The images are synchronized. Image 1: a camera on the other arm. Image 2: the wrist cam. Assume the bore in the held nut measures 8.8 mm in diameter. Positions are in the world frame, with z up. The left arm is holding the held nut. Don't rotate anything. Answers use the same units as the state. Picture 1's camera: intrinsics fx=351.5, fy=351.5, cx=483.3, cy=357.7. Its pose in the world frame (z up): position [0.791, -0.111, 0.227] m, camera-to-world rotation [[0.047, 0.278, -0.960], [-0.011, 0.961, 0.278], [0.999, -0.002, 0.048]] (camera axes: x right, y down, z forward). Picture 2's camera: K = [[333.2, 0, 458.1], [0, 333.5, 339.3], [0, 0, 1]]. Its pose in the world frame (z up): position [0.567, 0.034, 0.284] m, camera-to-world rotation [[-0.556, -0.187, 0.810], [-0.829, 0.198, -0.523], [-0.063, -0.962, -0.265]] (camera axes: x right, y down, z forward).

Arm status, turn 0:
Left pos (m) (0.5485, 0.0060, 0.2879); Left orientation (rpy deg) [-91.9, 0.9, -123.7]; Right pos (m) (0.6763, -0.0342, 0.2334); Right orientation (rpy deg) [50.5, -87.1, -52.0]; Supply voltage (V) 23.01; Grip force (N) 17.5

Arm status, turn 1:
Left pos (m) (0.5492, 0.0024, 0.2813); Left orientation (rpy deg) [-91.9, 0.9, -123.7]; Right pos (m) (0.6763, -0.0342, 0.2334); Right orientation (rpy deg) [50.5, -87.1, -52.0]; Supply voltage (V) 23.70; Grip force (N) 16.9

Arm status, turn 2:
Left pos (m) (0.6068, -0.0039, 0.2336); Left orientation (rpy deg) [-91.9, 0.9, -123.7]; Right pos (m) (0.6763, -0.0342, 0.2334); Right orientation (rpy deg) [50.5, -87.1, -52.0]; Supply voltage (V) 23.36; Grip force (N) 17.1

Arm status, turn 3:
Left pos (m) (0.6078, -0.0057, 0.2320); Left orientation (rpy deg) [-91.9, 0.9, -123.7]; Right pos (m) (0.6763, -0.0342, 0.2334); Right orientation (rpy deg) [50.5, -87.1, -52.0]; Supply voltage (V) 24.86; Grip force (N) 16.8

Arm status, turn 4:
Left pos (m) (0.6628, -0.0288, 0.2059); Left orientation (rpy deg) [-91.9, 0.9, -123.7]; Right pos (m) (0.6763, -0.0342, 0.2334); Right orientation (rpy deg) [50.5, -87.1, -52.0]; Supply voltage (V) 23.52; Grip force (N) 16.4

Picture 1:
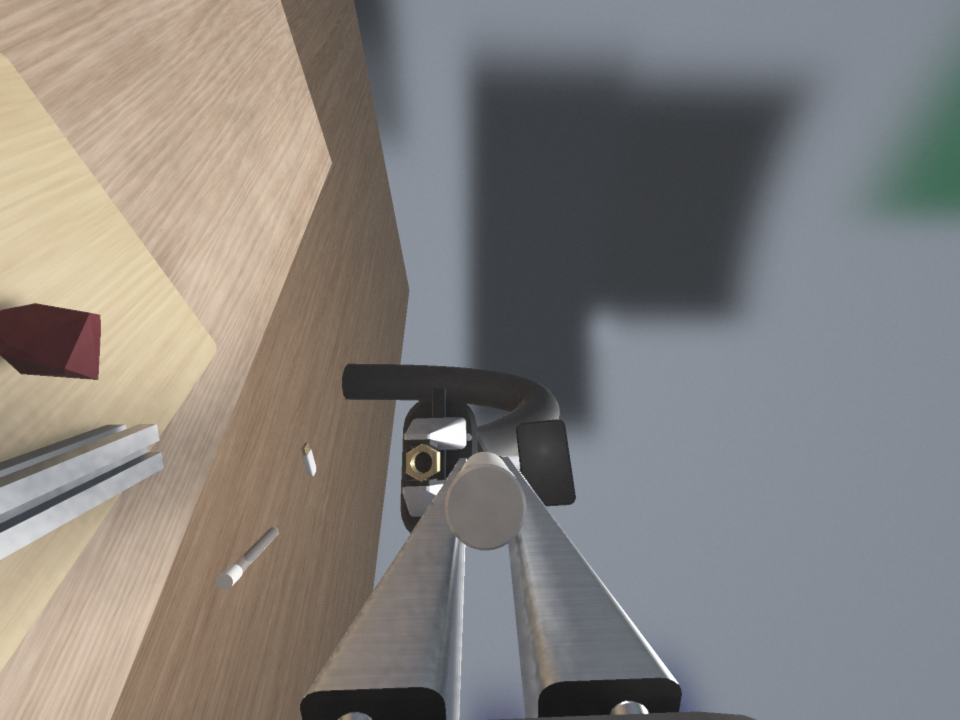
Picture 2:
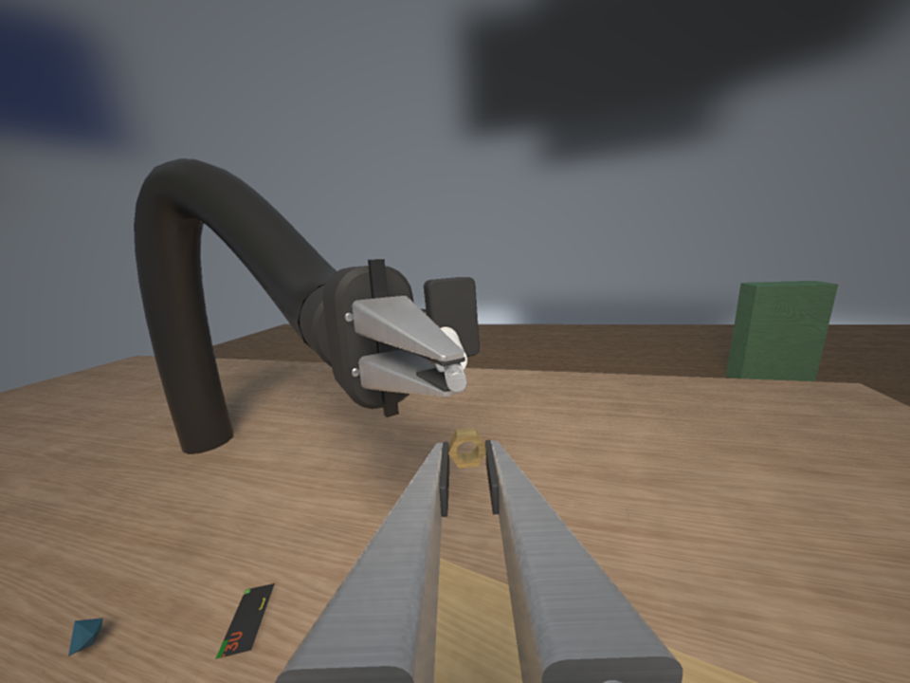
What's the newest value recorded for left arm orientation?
[-91.9, 0.9, -123.7]
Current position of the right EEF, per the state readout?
(0.6763, -0.0342, 0.2334)
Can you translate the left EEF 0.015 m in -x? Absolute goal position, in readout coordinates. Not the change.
(0.6478, -0.0288, 0.2059)
